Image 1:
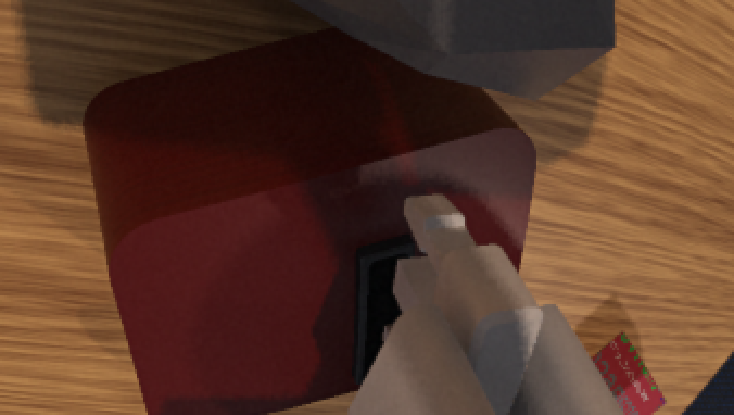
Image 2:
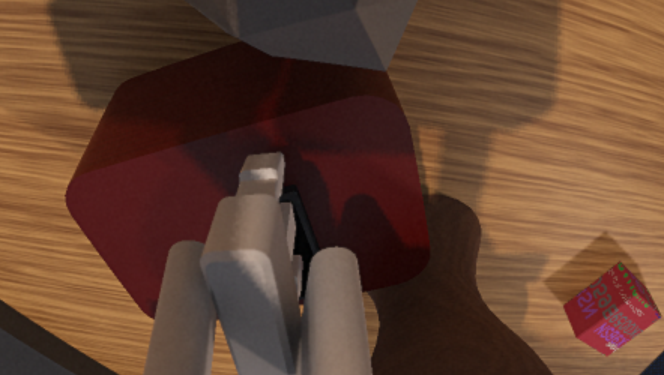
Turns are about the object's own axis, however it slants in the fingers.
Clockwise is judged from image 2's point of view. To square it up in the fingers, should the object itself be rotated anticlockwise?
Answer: no
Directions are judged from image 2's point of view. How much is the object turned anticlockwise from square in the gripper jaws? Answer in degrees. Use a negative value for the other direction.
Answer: +13
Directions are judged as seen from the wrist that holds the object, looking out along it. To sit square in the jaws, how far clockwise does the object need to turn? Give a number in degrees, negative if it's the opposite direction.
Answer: +13
